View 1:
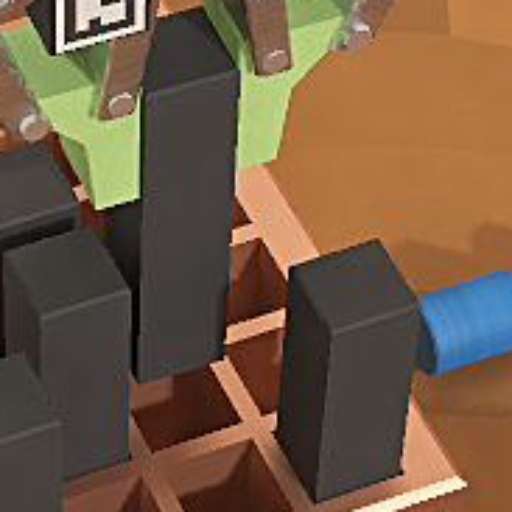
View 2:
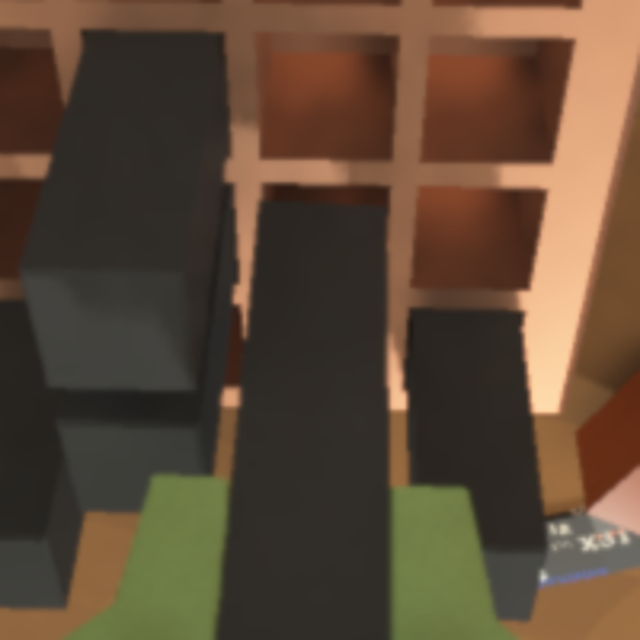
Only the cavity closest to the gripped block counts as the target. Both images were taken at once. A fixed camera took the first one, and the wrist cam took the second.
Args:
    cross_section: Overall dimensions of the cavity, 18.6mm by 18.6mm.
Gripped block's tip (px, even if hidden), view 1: (163, 341)
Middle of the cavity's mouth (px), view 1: (177, 401)
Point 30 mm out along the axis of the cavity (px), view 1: (181, 296)
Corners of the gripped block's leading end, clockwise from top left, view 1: (108, 322), (187, 299), (220, 360), (139, 384)
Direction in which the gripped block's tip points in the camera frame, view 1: [0.02, 0.62, 0.79]
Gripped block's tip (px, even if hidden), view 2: (320, 252)
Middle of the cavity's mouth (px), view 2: (325, 237)
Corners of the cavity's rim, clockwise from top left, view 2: (260, 182), (391, 185), (385, 288), (264, 285)
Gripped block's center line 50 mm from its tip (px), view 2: (308, 535)
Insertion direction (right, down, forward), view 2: [0.03, -0.79, 0.62]
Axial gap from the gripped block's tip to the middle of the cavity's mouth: 11.2 mm
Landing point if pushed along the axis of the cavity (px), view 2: (322, 203)
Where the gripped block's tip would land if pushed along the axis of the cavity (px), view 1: (162, 379)

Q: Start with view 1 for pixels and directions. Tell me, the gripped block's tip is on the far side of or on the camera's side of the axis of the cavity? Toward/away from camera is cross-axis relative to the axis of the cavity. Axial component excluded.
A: Far side

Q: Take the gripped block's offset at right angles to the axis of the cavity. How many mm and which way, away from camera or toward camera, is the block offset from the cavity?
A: 5.2 mm away from the camera.

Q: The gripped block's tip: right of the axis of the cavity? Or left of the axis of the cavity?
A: Left

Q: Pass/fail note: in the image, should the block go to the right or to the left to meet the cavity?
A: To the right

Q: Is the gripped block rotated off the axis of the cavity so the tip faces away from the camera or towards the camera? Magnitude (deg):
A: 0°
